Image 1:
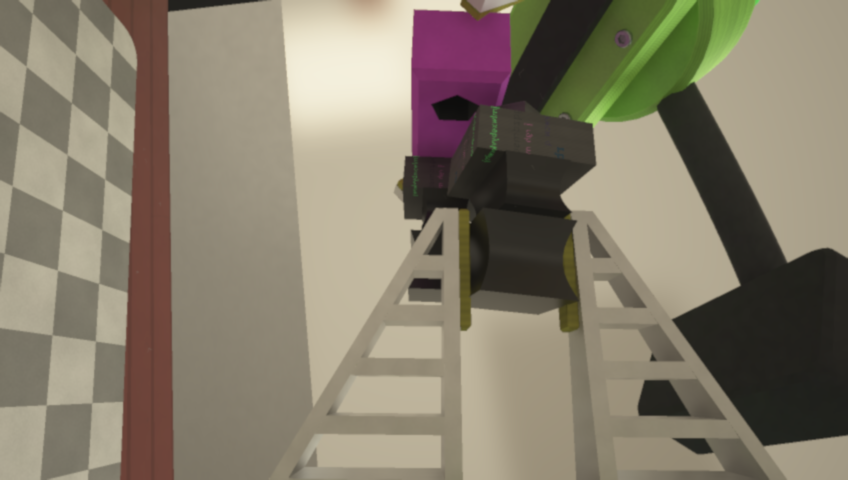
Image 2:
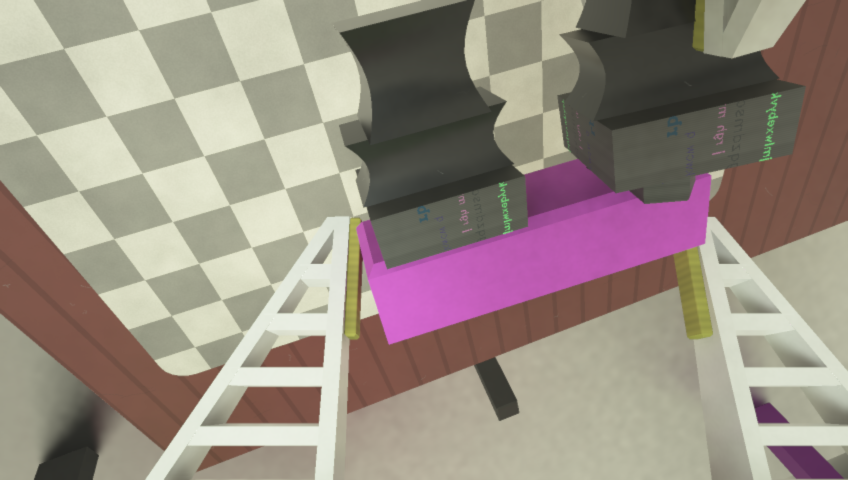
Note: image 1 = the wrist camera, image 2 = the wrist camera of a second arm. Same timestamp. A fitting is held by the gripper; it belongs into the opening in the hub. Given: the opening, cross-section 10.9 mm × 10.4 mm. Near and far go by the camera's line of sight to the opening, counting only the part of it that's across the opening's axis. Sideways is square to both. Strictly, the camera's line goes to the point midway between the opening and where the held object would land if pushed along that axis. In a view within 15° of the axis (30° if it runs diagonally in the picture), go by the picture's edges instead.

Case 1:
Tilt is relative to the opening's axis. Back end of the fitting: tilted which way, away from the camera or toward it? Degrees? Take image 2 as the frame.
Away from the camera, 2°

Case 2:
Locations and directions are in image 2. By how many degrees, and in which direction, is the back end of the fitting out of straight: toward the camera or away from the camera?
2°, away from the camera

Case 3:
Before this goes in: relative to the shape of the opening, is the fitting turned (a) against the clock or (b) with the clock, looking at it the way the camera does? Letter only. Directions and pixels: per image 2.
b

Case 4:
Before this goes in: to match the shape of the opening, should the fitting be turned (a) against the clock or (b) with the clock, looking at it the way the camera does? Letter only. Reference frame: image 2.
a

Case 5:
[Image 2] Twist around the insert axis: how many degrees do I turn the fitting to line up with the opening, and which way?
9°, counterclockwise

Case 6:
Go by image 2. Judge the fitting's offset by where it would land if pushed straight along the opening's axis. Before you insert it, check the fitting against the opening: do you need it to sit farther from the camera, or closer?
Farther

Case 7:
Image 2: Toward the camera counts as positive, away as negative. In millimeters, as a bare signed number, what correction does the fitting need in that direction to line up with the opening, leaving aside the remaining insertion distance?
-11

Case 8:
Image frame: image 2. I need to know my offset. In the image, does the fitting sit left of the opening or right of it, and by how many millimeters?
Right of it, 7 mm

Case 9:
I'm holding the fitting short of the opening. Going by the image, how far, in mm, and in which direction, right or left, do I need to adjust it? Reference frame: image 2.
7 mm, left

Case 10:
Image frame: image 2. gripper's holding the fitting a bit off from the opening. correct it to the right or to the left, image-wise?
to the left
